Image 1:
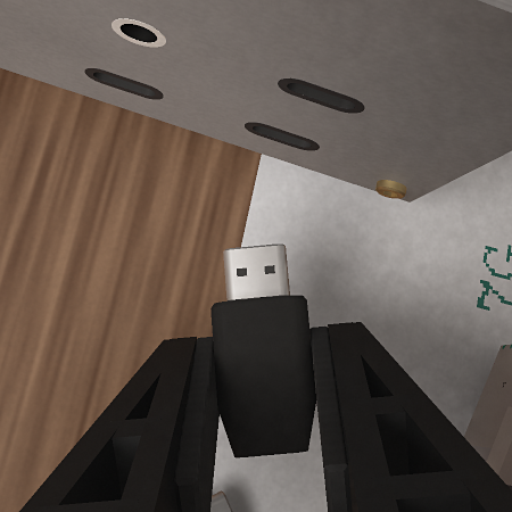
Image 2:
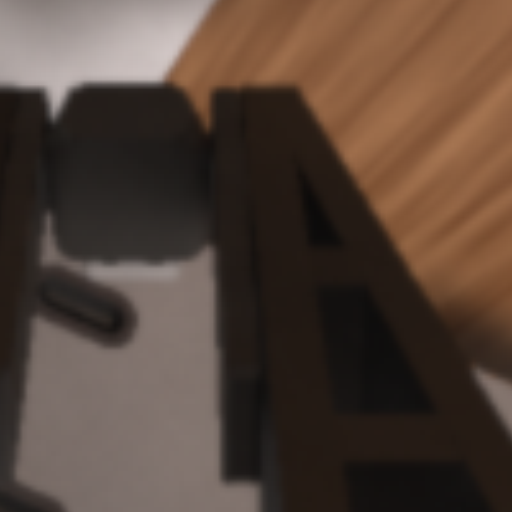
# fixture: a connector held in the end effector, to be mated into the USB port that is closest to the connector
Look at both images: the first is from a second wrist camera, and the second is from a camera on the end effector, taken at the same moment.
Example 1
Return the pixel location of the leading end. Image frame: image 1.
(254, 247)
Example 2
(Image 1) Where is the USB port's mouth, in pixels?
(282, 136)
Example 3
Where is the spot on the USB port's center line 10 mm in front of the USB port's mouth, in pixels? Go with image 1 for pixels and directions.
(264, 203)
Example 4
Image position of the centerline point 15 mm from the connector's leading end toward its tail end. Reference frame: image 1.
(263, 362)
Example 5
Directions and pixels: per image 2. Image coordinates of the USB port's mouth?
(82, 305)
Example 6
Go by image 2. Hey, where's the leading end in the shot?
(133, 266)
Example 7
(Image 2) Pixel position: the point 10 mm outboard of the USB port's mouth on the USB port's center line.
(115, 271)
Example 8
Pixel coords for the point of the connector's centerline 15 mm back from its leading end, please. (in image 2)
(129, 182)
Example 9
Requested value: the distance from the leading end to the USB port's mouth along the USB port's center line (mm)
16.6
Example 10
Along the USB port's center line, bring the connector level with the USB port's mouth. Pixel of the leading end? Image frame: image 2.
(76, 324)
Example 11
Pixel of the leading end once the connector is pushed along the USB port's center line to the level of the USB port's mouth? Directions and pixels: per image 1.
(284, 132)
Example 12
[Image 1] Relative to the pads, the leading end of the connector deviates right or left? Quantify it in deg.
0°
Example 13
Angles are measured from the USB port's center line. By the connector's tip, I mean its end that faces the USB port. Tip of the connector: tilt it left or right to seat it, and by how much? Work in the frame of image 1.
Right by 20°
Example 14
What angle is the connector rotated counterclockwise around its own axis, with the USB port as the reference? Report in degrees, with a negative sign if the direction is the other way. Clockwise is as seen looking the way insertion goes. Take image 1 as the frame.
17
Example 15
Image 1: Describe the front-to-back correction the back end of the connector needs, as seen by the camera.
Leaning toward the camera
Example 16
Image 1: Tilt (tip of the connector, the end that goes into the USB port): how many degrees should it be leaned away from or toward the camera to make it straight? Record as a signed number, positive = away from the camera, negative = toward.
3°
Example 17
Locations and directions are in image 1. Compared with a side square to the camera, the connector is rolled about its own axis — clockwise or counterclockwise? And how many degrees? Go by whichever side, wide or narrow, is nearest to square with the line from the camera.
3° counterclockwise
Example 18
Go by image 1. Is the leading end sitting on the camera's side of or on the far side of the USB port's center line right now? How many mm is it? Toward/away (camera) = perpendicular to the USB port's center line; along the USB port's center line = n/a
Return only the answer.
1.8 mm to the camera's side
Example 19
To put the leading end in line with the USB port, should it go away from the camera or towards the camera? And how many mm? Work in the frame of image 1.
1.8 mm away
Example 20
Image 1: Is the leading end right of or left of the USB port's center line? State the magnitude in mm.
0.2 mm right
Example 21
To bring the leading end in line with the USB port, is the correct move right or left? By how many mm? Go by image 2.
0.5 mm right
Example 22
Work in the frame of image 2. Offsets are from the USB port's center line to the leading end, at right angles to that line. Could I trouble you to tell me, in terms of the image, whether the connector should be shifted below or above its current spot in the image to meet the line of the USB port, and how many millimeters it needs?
Above, 1.7 mm
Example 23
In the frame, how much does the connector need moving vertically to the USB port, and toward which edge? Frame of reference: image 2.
1.7 mm, toward the top edge
